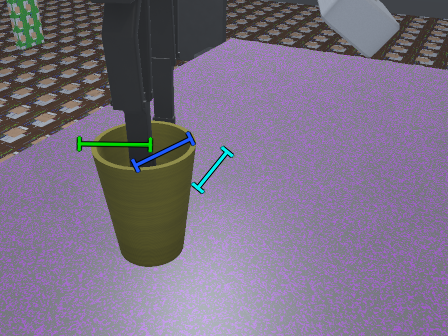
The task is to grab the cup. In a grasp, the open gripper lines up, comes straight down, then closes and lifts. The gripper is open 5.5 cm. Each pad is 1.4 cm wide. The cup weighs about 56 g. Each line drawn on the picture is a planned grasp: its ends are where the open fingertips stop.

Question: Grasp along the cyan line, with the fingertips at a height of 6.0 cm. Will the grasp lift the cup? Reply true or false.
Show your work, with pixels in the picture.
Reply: Open fingertips: (197, 187) and (227, 151)
Way in: a finger hits the cup at (190, 154).
Answer: false
